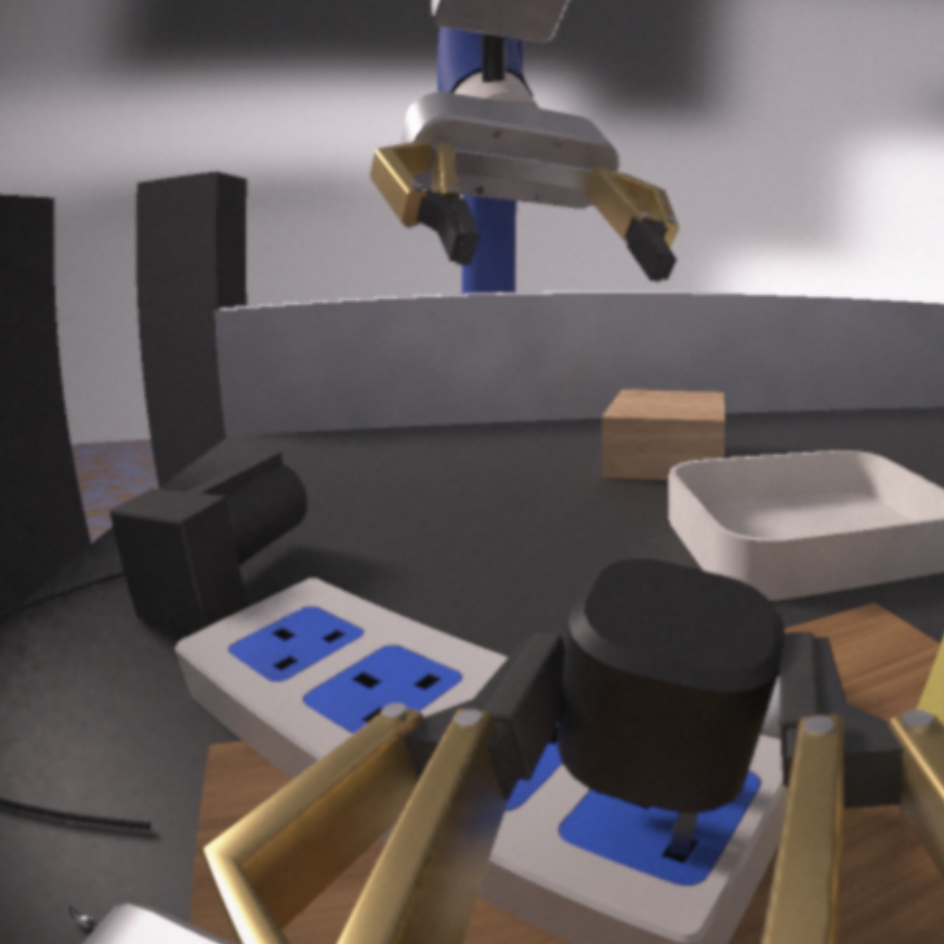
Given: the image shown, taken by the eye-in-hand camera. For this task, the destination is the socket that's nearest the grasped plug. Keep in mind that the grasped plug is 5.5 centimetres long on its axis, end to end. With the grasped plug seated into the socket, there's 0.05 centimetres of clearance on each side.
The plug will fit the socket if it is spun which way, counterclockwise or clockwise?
clockwise
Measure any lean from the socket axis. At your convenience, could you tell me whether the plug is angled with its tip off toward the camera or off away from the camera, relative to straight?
Away
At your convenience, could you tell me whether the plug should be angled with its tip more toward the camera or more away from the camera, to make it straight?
Toward
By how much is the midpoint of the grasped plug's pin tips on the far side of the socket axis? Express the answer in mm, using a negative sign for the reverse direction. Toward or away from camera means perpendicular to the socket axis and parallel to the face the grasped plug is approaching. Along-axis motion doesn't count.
-2.1
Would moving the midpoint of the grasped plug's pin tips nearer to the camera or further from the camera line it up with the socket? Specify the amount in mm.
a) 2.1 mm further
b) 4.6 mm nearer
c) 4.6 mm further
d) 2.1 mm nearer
a
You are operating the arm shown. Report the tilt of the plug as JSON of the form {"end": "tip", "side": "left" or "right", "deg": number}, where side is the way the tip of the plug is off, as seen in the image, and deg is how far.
{"end": "tip", "side": "left", "deg": 10}
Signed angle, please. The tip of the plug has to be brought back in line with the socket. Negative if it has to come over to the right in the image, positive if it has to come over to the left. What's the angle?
-10°
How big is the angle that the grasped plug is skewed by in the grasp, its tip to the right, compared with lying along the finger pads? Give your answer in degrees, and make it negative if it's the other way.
-16
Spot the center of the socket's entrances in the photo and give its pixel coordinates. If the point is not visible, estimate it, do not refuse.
[663, 805]
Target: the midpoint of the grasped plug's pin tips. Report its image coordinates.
[645, 800]
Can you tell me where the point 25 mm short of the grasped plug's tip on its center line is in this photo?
[659, 724]
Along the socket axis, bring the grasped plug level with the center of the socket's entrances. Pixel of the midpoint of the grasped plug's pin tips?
[646, 812]
